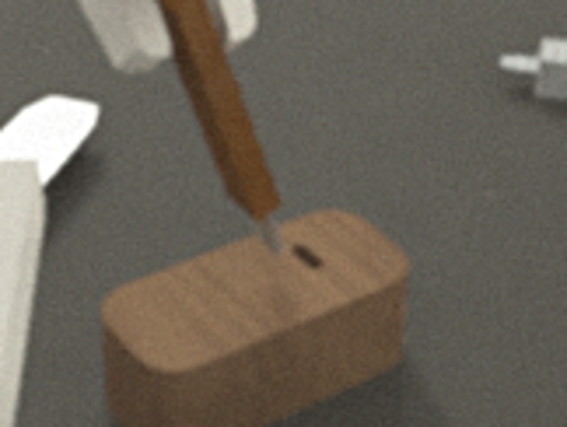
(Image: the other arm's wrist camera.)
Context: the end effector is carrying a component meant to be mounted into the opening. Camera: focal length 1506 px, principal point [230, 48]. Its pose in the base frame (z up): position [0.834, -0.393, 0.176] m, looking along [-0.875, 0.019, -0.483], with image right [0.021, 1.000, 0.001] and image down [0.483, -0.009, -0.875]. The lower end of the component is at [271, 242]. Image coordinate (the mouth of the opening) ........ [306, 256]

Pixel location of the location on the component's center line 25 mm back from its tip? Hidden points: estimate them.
[232, 142]
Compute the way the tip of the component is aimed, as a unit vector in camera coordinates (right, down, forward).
[0.26, 0.72, 0.64]
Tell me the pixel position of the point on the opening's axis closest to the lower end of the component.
[307, 230]
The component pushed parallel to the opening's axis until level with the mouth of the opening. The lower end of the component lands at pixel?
[270, 269]
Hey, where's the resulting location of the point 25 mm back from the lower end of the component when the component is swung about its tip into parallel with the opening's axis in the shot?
[273, 116]
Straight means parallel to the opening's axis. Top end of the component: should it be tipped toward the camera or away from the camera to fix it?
away
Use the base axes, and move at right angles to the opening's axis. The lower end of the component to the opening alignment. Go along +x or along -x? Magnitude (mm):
3.4 mm -x
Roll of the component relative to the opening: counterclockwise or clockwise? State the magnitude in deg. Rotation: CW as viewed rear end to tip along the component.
Hard to tell from this view: somewhere between 27° clockwise and 7° counterclockwise. A closer look or another angle would help.
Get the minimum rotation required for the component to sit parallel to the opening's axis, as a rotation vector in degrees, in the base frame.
[-16, -12, 0]
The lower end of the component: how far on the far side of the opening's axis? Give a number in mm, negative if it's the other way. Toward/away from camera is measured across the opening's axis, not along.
-3.9
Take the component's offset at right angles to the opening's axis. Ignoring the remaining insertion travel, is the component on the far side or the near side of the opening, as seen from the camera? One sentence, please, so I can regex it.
It is on the near side.
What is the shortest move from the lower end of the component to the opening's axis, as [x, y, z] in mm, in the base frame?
[-3.4, 6.4, 0.0]
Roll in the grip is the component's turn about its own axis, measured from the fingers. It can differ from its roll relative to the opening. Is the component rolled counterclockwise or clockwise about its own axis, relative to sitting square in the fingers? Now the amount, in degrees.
Unclear from this view: somewhere between 8° clockwise and 26° counterclockwise. I'd look again from closer, or from another side.
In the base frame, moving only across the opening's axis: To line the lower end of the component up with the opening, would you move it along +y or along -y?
+y
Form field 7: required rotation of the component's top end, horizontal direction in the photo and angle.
Right, 15°
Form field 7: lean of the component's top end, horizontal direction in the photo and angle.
Left, 15°
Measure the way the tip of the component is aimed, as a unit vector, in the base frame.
[-0.21, 0.27, -0.94]
